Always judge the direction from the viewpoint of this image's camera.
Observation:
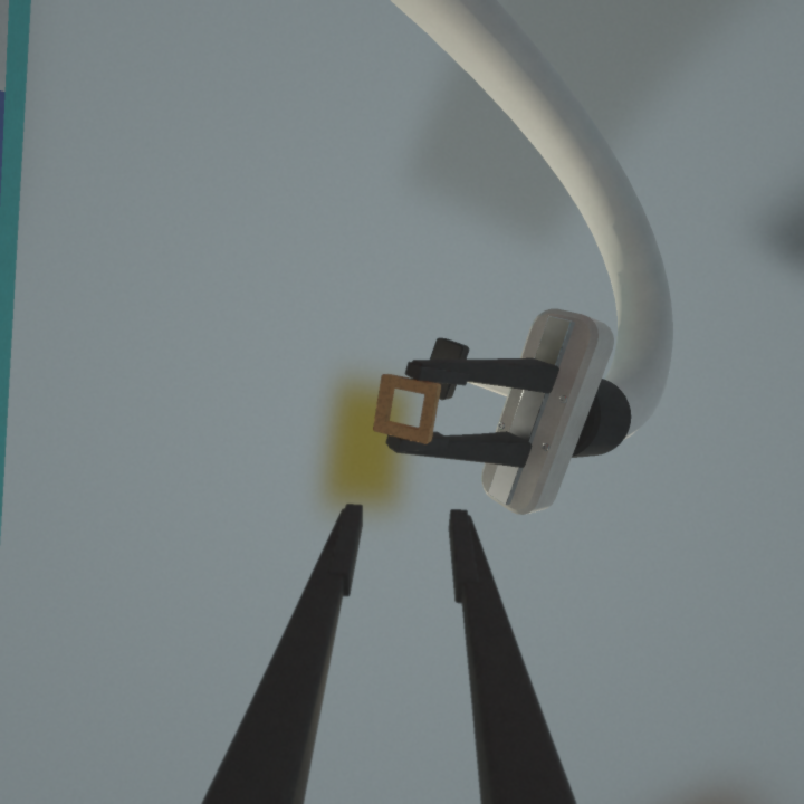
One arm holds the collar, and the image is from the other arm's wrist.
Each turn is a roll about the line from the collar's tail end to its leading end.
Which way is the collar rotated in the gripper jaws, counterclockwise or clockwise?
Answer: Counterclockwise
